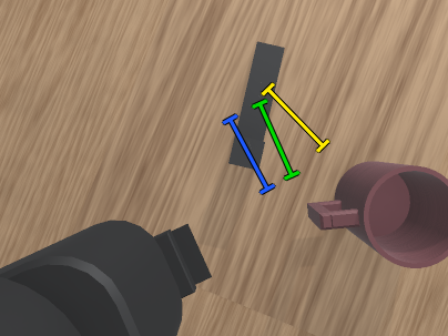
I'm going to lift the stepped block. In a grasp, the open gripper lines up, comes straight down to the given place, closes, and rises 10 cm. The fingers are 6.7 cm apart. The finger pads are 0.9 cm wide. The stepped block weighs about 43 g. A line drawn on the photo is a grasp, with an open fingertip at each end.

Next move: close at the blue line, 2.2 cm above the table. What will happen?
It's held firmly, and lifts cleanly.
